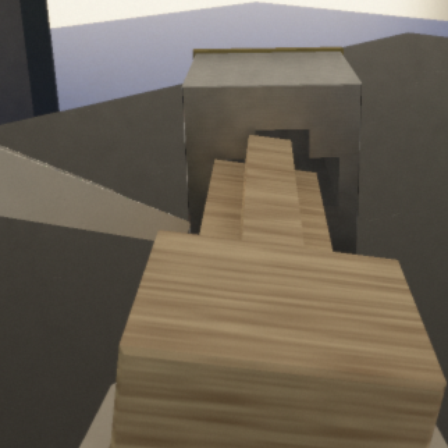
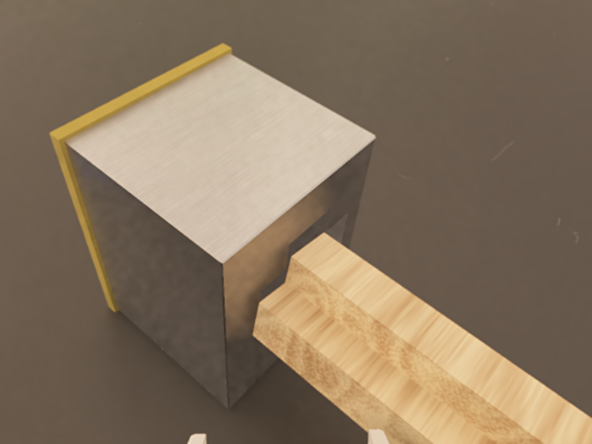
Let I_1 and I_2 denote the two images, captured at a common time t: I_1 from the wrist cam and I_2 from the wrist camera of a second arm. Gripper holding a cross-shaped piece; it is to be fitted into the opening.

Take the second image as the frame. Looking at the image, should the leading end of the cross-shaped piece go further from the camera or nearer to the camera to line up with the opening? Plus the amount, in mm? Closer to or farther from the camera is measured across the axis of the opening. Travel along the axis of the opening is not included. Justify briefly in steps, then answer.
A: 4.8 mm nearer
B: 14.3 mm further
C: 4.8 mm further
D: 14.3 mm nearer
The second image: tip at (296, 286), opening at (304, 268)
The first image: tip at (262, 185), opening at (282, 183)
Let g be the gap along the axis, d the offset away from the second image's camera, and s the offset downward in the second image
s ≈ 6.7 mm
In the second image it looks 1.5 mm out along the axis: 0.95 g + 0.32 d - 0.01 s = 1.5
In the first image it looks -0.2 mm out along the axis: 0.38 g + 0.84 d + 0.39 s = -0.2
Solving: g = 3.3 mm, d = -4.8 mm
So: C

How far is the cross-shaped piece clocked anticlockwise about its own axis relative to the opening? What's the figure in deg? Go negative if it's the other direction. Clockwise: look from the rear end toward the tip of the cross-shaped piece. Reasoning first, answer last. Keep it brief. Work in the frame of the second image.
Across its tip, its midline runs from (255, 319) to (332, 258)
Matched to the opening, that would run from (255, 325) to (334, 252)
So it's rolled about 9° clockwise
So: -9

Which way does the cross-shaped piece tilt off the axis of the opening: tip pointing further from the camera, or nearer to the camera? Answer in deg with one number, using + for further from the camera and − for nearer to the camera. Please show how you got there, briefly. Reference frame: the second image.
If it were straight, the cross-shaped piece would be seen about 72° from end-on
It's seen about 71° from end-on
Its rear end leans 72 - 71 = 1° nearer to the camera, so its tip points further from the camera
So: 1

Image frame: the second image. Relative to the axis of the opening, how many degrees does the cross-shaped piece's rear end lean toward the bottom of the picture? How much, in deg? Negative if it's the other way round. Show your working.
Tip at (296, 286)
50 mm back along its center line: (421, 382)
If it were straight, that would be at (423, 380)
The difference has a component of 2.3 px toward the bottom of the picture
At about 3.33 px/mm, that's 2.3 / 3.33 = 0.7 mm
Its rear end leans asin(0.7 / 50) = 1° that way, so its tip points toward the top of the picture
So: 1

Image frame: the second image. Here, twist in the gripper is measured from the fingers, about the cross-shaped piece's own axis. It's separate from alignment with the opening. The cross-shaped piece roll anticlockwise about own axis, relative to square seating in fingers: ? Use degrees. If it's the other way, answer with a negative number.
-9
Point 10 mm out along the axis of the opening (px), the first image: (283, 192)
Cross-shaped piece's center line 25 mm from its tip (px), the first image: (262, 211)
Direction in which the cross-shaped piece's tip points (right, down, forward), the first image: [-0.01, -0.30, 0.95]
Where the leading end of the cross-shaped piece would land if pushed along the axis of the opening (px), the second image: (289, 281)
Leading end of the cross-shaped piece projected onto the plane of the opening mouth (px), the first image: (262, 182)

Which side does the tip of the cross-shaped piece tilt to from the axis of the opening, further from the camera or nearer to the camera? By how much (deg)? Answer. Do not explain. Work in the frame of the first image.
0 degrees

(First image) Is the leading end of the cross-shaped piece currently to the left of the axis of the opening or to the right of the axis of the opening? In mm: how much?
Left, 8.1 mm

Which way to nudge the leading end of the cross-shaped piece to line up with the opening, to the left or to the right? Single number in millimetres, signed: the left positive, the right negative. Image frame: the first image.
-8.1
